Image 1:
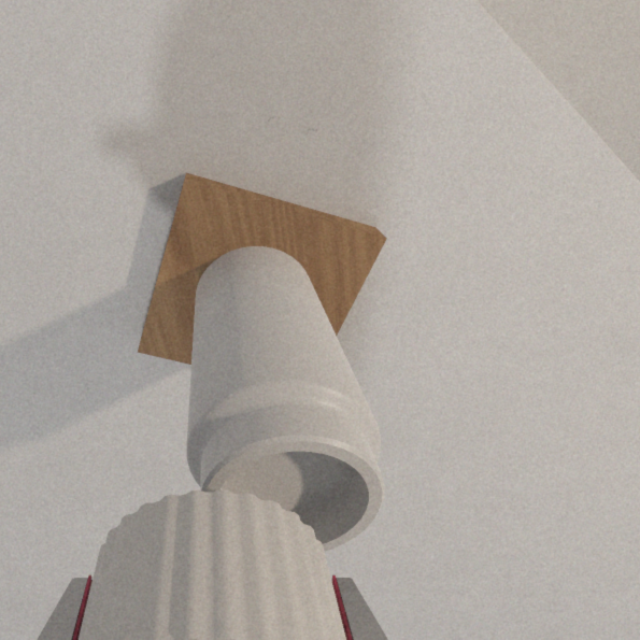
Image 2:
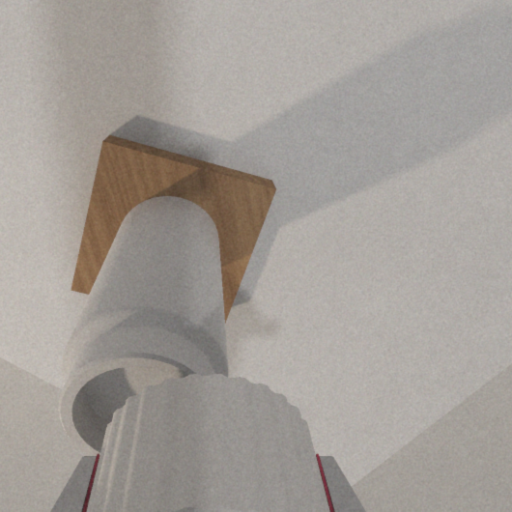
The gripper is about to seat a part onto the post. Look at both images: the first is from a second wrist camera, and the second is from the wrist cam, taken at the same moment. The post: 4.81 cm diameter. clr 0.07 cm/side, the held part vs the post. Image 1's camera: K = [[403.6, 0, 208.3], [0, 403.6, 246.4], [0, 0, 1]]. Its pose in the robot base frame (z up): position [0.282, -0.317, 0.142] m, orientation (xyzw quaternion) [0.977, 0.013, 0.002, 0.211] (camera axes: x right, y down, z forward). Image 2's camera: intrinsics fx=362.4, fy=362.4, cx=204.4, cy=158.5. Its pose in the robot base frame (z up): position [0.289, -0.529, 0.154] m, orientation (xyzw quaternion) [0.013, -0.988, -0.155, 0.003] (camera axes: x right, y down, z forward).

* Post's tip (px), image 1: [292, 504]
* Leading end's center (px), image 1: [211, 570]
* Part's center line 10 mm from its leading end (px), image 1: [212, 622]
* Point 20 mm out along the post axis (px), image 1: [309, 596]
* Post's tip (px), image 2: [137, 417]
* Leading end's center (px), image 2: [207, 447]
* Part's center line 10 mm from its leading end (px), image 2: [208, 493]
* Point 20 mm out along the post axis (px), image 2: [123, 496]
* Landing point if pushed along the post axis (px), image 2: [207, 403]
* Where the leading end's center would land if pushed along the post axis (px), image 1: [211, 518]

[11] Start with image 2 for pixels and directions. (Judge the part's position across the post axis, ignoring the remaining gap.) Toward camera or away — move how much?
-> 7.6 mm away from the camera.

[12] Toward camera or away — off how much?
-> 7.6 mm toward the camera.

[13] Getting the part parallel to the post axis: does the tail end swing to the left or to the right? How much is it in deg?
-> 0°

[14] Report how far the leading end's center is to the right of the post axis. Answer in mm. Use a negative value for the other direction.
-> 20.4

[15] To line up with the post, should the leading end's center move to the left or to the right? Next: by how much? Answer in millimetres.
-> 20.4 mm left

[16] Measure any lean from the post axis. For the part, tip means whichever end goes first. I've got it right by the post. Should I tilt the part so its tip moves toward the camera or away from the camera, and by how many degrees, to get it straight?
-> Tip away from the camera, 3°

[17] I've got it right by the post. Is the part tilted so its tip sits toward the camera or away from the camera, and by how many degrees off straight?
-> Tip toward the camera, 3°

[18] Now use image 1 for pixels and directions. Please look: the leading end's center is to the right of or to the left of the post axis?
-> Left
